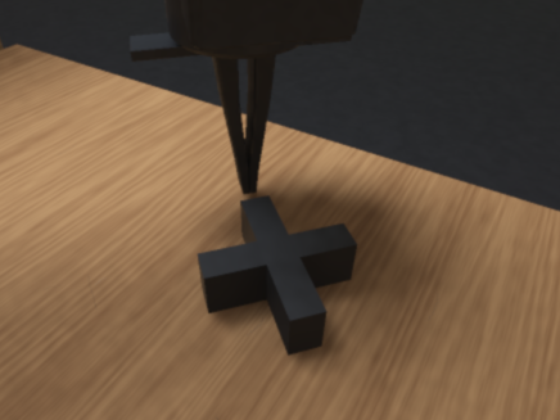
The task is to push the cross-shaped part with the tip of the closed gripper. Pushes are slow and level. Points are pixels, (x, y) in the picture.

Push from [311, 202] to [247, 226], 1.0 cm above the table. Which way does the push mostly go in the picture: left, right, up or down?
left

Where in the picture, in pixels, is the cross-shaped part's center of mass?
[277, 267]

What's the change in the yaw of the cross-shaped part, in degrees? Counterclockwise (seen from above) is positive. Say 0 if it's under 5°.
22
